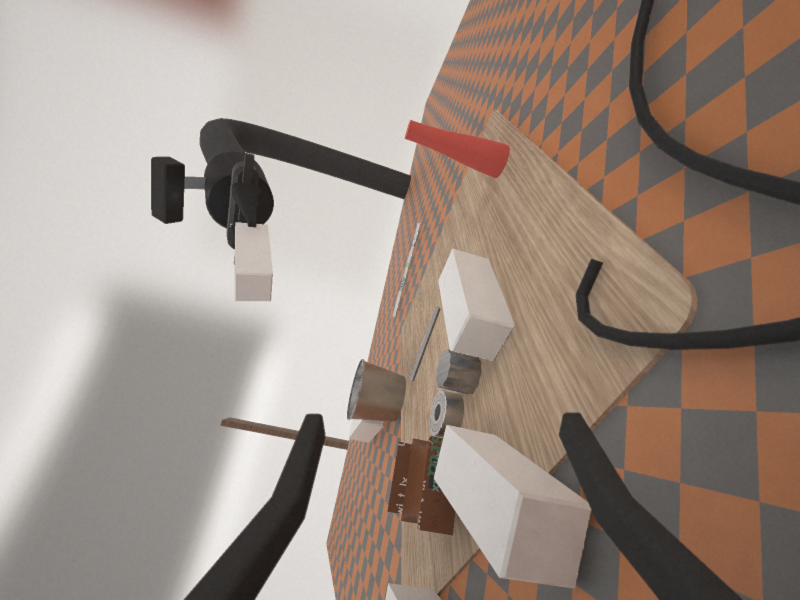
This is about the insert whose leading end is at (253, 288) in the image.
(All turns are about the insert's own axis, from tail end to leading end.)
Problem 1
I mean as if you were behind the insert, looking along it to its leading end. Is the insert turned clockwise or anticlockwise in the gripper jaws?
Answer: Clockwise
